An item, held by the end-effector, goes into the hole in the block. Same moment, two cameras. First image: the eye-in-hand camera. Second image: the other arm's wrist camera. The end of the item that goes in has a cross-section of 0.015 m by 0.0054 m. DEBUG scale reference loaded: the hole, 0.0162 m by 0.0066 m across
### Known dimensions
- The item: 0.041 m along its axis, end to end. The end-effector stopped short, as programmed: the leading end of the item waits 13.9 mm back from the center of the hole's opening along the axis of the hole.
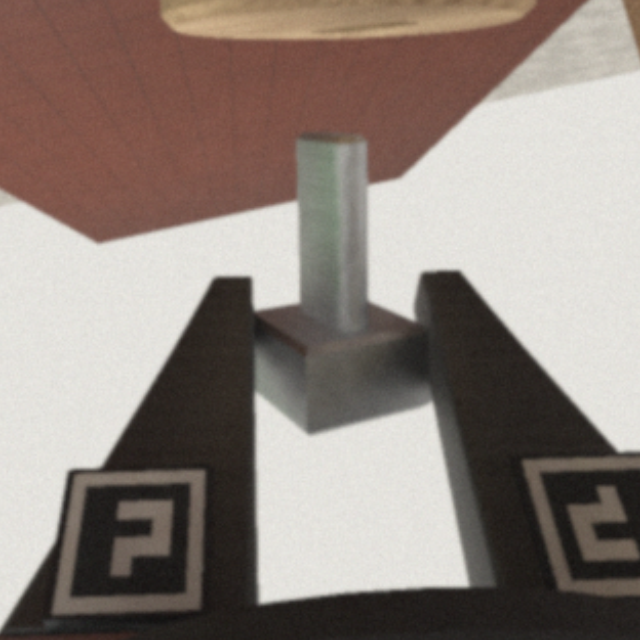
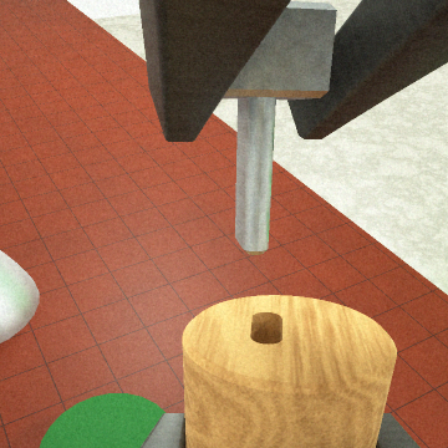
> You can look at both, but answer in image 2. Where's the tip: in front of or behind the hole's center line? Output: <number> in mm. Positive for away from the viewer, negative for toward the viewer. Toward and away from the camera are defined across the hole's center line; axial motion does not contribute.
11
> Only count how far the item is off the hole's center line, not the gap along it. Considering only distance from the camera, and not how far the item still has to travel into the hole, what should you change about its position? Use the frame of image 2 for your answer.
Move it closer to the camera
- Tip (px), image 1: (330, 133)
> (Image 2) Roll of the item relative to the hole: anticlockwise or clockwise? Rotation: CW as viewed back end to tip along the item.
Anticlockwise
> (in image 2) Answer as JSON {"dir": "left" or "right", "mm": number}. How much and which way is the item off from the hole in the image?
{"dir": "left", "mm": 4}
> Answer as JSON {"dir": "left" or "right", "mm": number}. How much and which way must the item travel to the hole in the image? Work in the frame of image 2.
{"dir": "right", "mm": 4}
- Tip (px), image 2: (250, 246)
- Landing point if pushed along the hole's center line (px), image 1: (328, 35)
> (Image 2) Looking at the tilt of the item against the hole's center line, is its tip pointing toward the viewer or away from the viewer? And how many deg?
Toward, 1 degree
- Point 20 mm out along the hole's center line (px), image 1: (363, 183)
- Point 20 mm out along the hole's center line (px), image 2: (273, 231)
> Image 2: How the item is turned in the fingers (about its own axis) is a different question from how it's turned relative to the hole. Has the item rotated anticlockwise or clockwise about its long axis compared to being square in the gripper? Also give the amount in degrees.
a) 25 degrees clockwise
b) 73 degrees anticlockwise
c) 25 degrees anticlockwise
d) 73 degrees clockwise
a
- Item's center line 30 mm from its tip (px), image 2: (256, 84)
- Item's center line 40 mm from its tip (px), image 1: (333, 393)
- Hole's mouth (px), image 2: (266, 327)
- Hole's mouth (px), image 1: (361, 28)
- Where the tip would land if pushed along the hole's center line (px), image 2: (248, 306)
